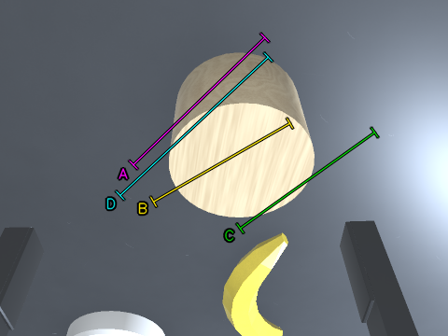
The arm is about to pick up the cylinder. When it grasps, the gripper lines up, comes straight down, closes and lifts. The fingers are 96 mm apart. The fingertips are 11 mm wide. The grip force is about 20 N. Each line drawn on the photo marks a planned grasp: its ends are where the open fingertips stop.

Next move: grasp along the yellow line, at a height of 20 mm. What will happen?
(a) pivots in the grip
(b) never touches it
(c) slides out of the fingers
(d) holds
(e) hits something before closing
e
